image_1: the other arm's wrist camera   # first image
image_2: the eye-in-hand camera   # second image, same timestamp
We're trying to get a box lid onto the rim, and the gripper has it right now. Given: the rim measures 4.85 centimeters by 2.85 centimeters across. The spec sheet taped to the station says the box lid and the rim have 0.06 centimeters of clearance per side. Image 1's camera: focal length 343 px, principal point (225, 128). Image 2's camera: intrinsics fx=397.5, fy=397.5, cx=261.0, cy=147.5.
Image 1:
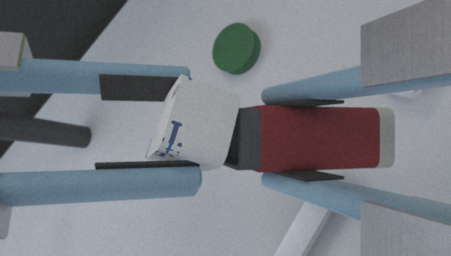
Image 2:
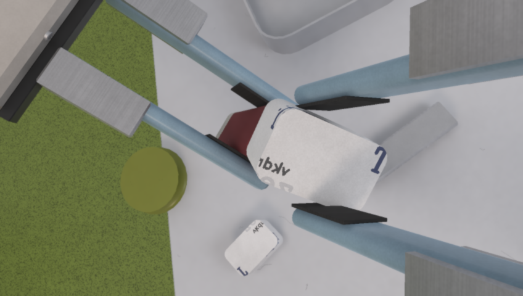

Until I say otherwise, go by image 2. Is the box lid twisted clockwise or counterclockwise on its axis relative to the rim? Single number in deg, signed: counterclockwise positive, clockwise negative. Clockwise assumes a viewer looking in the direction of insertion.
11
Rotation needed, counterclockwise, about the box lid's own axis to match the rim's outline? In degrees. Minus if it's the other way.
-11
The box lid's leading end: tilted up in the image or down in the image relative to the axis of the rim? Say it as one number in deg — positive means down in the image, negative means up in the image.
-16
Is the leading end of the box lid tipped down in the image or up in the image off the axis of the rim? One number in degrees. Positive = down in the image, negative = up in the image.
-16
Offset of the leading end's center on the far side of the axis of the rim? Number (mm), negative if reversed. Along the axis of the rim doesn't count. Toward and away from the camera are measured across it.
-3.2
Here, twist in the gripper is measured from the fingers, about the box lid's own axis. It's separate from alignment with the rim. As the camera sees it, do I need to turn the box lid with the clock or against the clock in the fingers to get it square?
against
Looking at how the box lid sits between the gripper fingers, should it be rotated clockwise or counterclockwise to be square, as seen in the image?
Counterclockwise
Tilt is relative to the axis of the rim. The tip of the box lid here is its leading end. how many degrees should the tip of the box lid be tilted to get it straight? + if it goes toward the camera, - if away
+9°
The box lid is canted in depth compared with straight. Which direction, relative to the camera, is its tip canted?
Away from the camera
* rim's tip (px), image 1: (225, 137)
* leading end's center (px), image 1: (214, 138)
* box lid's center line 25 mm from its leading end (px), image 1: (166, 122)
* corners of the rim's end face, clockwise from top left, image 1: (213, 112), (240, 107), (240, 171), (213, 161)
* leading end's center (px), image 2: (305, 146)
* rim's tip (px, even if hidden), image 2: (304, 150)
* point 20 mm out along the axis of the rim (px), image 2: (324, 151)
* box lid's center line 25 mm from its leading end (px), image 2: (322, 162)
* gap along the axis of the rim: 6.5 mm
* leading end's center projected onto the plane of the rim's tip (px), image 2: (299, 146)
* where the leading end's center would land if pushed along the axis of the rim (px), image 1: (227, 138)
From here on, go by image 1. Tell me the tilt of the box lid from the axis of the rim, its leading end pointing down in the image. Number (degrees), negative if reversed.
18
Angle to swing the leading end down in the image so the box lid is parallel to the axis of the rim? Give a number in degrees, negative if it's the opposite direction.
-18
